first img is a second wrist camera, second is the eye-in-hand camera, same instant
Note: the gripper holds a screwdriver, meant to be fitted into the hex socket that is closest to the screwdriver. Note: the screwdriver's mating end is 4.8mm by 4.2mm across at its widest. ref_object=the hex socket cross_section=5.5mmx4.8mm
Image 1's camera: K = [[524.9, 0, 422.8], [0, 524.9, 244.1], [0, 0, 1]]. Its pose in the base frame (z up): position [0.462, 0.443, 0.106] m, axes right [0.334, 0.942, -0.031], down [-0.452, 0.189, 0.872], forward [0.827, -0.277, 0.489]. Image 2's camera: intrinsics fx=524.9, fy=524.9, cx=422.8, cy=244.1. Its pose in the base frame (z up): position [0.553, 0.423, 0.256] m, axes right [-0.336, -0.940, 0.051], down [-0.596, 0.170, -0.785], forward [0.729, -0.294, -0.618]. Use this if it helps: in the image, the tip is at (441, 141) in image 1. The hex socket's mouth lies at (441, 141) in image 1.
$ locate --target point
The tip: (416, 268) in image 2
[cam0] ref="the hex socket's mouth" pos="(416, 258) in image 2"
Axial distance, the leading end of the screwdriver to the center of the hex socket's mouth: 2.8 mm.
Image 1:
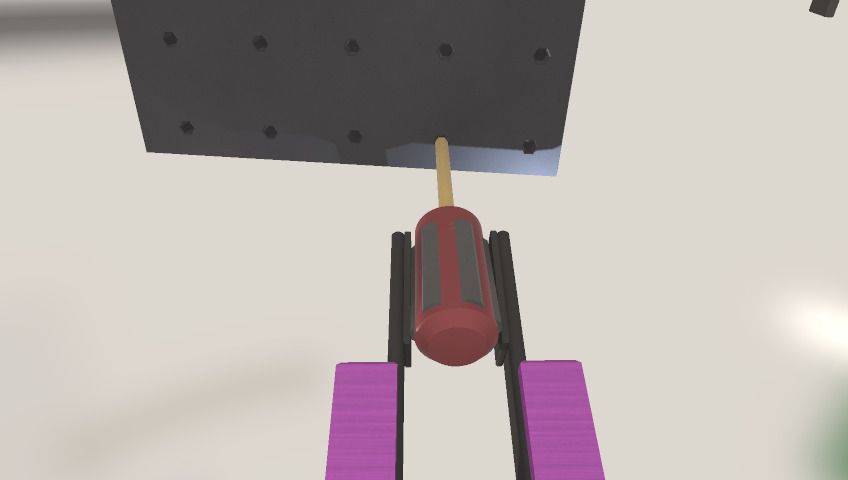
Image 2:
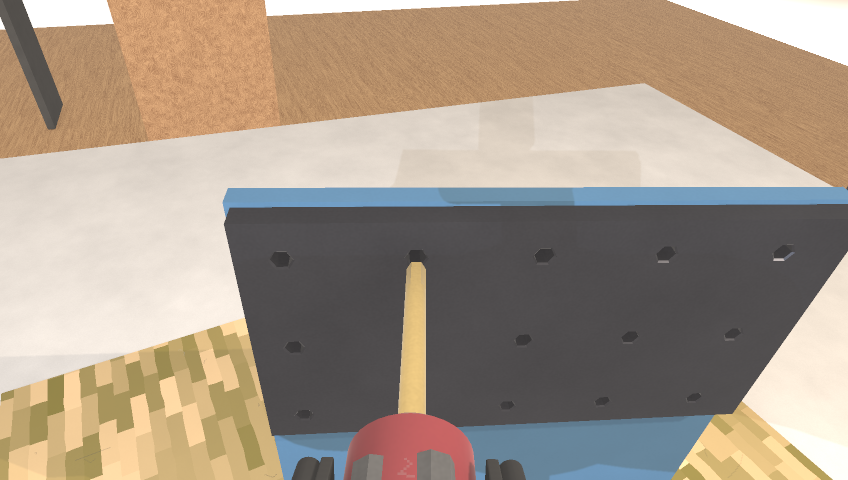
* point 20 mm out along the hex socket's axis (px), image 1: (438, 159)
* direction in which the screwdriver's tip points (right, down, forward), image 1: [-0.01, -0.63, 0.78]
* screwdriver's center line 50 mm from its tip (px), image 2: (411, 423)
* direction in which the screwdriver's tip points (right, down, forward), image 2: [0.00, -0.48, 0.88]
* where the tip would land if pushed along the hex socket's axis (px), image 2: (415, 261)
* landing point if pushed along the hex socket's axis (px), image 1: (441, 139)

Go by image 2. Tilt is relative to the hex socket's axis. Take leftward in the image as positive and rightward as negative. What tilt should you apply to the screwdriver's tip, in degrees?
4°

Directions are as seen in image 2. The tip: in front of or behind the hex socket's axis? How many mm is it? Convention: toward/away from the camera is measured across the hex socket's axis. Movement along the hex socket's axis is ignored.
behind, 0.9 mm

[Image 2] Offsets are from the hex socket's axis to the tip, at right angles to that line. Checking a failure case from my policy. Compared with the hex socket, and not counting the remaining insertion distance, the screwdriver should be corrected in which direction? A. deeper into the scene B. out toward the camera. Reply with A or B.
B

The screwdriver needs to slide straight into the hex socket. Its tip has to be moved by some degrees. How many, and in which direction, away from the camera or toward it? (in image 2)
10 degrees, toward the camera.

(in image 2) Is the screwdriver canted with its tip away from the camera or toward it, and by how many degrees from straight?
Tip away from the camera, 10°
